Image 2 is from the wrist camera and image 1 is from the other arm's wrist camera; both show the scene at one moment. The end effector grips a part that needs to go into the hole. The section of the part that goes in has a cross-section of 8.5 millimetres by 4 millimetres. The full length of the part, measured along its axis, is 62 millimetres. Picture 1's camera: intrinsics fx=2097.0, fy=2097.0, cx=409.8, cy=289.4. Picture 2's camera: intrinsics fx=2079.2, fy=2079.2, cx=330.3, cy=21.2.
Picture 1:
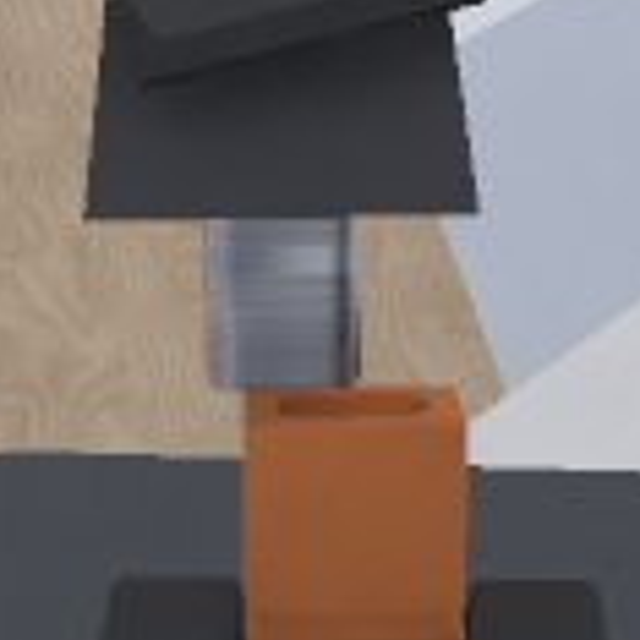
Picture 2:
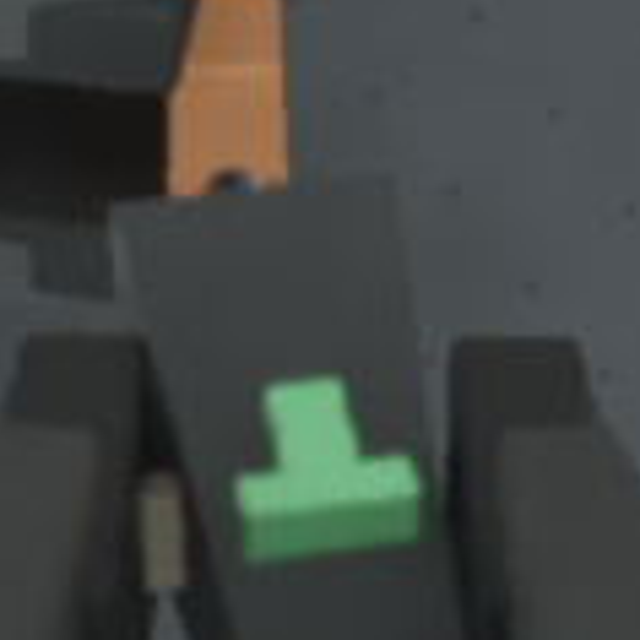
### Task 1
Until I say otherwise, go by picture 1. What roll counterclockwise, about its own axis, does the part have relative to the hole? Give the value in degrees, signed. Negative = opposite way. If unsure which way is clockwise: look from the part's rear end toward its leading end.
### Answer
0
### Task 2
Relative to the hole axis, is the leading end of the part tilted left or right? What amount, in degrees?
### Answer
1 deg right
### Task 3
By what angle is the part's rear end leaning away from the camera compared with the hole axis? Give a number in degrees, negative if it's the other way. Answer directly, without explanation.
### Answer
+8
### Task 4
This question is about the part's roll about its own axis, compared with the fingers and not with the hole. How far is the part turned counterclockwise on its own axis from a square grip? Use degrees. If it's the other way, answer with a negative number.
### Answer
0
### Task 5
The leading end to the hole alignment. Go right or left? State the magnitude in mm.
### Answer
3.8 mm right
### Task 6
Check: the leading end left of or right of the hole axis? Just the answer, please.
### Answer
left
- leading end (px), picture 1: (283,385)
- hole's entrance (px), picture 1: (351,406)
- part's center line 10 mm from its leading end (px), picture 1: (279,205)
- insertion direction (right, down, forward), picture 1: [-0.01, 0.97, 0.23]
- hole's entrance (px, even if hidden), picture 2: (229,250)
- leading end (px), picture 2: (232,217)
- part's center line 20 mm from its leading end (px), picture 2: (283,438)
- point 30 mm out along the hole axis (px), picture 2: (234,614)
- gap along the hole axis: 1.2 mm
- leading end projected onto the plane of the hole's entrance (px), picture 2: (231,206)
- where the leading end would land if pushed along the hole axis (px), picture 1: (283,406)
